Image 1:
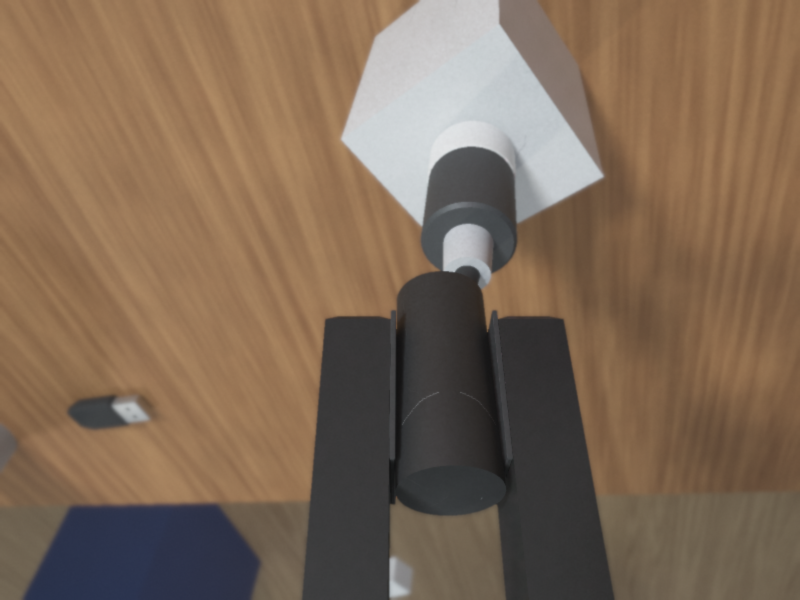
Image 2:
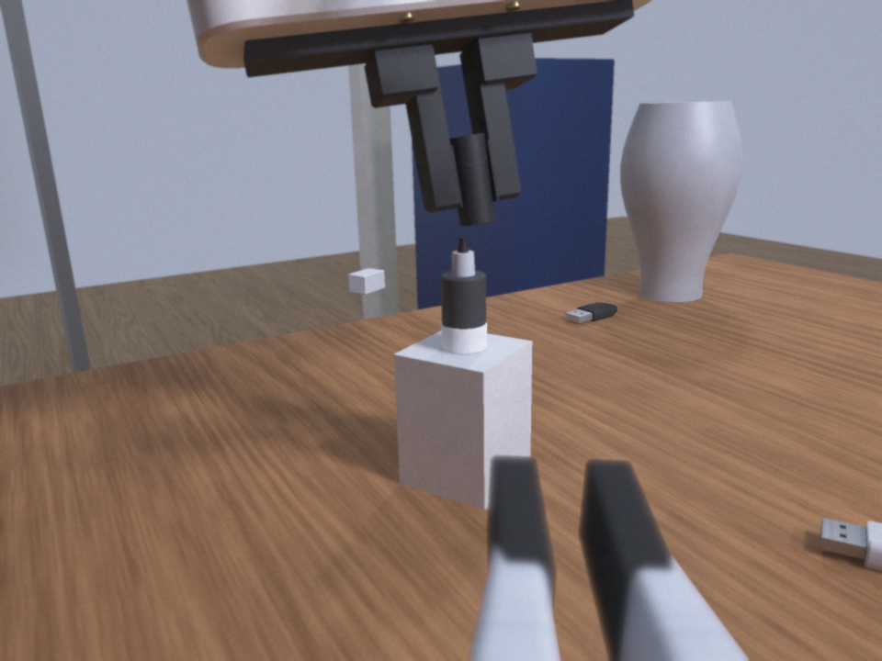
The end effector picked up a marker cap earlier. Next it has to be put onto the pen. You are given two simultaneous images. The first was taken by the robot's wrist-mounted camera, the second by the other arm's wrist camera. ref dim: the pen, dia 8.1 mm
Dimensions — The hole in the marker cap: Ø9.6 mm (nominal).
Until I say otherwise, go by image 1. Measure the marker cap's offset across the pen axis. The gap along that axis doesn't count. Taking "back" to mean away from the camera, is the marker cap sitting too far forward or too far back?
too far forward

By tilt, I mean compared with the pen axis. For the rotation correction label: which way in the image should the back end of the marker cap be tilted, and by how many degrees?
Left, 5.9°

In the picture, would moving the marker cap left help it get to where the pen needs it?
No

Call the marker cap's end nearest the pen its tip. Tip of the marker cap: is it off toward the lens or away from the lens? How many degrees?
Toward the lens, 4.4°

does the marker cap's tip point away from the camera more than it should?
no

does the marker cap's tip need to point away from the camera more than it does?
yes
